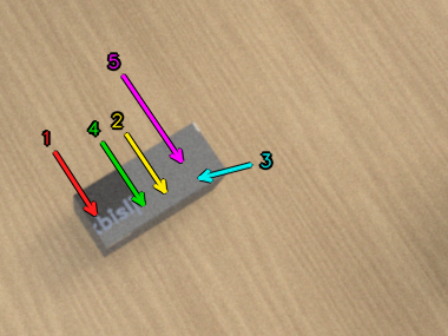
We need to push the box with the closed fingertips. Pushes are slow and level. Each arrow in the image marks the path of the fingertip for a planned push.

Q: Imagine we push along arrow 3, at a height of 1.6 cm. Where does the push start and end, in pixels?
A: From (250, 164) to (200, 178)

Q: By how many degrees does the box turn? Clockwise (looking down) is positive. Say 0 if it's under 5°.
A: 0
